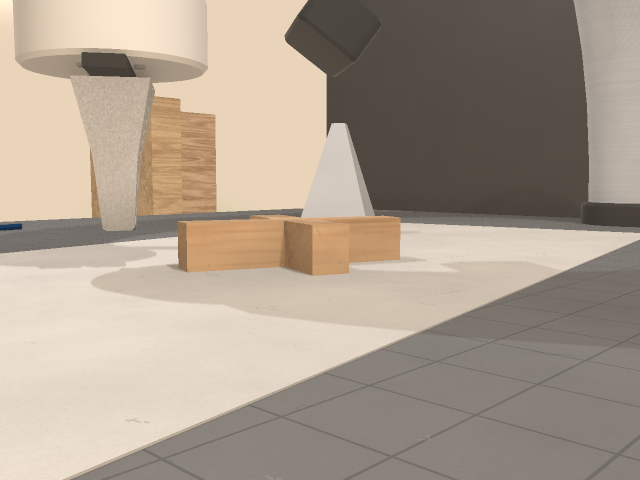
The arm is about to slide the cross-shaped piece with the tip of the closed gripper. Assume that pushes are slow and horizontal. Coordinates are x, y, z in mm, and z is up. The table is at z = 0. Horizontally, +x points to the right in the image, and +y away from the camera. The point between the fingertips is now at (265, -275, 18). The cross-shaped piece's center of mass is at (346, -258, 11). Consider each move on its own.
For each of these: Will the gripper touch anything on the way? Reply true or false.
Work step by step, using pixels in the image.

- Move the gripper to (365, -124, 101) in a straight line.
Path of the gripper's tip: (119, 229) to (328, 91)
Height above the table: 18 mm to 101 mm
Nothing is in the way.
Answer: false

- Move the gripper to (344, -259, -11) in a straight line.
Path of the gripper's tip: (119, 229) to (289, 286)
Height above the table: 18 mm to -11 mm
After 21 mm, a finger hits the cross-shaped piece at (178, 221).
Answer: true

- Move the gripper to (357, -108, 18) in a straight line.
Path of the gripper's tip: (119, 229) to (317, 212)
Height above the table: 18 mm to 18 mm
Nothing is in the way.
Answer: false

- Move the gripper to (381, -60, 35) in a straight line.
Path of the gripper's tip: (119, 229) to (348, 187)
Height above the table: 18 mm to 35 mm
After 207 mm, a finger hits the pyramid at (333, 189).
Answer: true
